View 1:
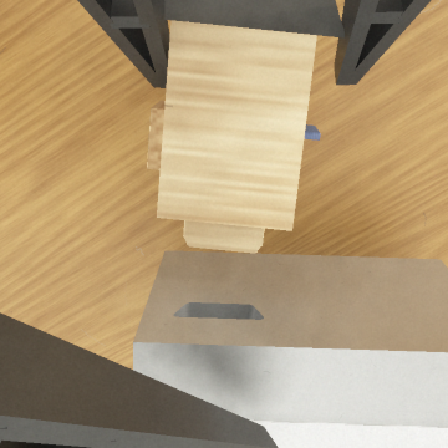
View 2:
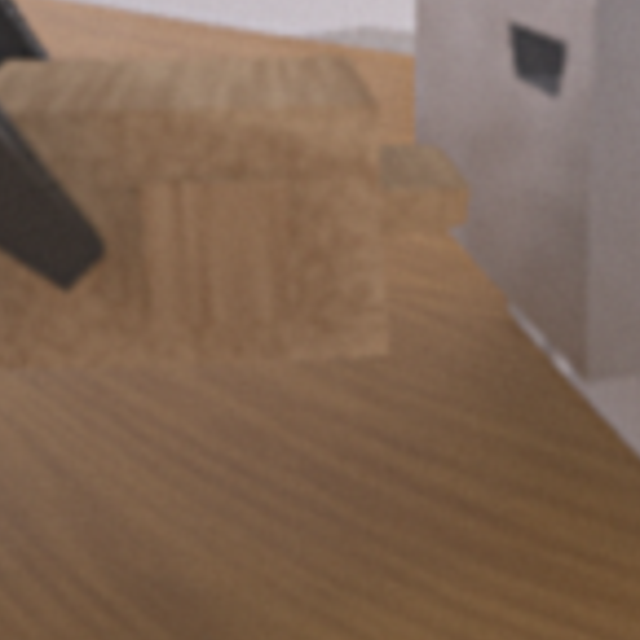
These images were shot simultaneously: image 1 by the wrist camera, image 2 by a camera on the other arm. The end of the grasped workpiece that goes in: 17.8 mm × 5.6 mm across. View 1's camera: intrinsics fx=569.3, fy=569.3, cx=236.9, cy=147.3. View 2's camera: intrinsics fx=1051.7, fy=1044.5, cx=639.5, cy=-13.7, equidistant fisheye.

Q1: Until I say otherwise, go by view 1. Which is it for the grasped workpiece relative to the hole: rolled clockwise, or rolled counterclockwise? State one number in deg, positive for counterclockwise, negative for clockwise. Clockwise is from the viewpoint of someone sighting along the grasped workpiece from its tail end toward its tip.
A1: 0.0
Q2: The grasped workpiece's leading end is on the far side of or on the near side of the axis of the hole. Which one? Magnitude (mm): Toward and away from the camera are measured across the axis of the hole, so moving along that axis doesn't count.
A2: far side, 13.3 mm
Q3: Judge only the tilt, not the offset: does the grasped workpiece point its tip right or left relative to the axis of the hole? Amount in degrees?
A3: left, 4.1°
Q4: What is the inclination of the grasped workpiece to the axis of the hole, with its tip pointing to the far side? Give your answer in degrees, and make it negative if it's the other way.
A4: -0.4
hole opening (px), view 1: [219, 310]
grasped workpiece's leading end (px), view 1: [222, 246]
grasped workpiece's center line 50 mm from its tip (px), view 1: [244, 21]
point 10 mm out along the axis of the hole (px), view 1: [220, 265]
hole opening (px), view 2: [535, 59]
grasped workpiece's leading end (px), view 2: [454, 186]
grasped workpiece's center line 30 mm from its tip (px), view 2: [166, 198]
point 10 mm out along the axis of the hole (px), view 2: [443, 62]
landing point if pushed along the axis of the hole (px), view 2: [534, 180]
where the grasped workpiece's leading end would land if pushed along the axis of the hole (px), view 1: [221, 281]
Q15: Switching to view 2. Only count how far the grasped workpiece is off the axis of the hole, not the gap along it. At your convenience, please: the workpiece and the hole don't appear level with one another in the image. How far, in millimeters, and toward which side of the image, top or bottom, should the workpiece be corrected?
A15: Toward the top, 12.9 mm
